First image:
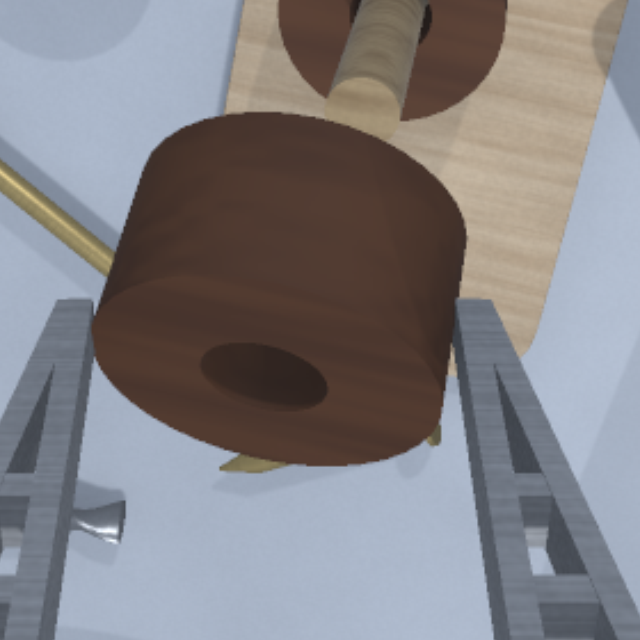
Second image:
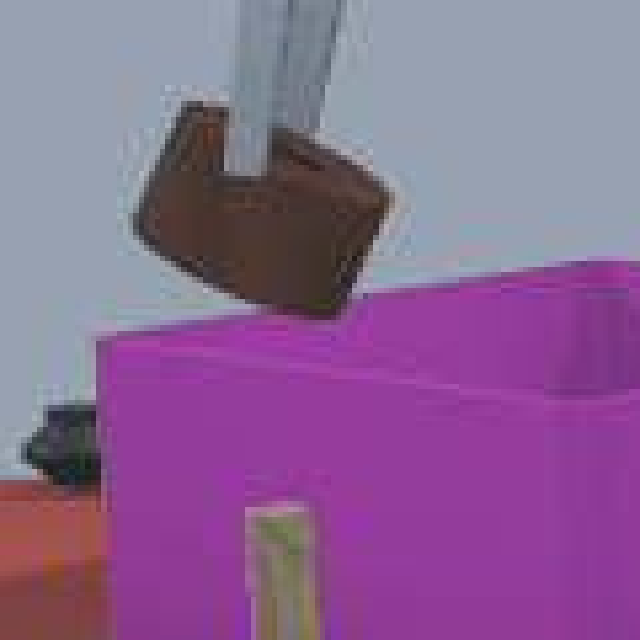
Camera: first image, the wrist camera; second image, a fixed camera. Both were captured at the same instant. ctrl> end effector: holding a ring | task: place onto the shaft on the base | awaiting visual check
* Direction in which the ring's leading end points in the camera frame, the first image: [0.21, -0.72, 0.67]
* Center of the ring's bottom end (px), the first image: (302,216)

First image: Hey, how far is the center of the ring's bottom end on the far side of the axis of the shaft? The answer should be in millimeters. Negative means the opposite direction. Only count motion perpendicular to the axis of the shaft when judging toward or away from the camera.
-2.8
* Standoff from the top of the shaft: 33.2 mm
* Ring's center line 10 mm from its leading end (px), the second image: (265,201)
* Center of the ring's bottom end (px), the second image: (236,267)
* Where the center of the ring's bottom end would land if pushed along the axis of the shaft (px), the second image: (250,514)
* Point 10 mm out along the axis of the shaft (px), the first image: (352,148)
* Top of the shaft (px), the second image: (277,510)

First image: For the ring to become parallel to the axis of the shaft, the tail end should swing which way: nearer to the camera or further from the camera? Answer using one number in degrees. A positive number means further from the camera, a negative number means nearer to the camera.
-27

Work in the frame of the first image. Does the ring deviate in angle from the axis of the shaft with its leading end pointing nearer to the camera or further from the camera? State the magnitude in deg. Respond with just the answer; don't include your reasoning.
Nearer, 27°
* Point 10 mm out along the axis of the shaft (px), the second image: (273,436)
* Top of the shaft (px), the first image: (362,112)
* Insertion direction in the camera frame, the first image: [0.17, -0.32, 0.93]
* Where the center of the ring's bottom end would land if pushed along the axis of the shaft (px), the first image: (345,84)

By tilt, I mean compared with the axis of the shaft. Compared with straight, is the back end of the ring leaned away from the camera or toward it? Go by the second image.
Toward the camera

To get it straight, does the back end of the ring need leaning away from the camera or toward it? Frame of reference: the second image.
Away from the camera
